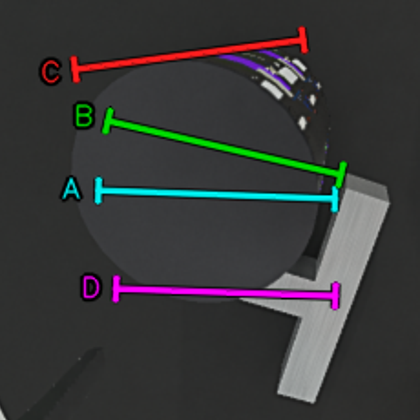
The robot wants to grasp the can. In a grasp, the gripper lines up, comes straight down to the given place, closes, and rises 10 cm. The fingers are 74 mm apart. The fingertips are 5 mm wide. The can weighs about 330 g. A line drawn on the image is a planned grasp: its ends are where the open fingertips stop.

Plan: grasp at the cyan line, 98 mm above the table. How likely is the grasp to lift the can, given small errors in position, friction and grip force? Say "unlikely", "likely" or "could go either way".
likely
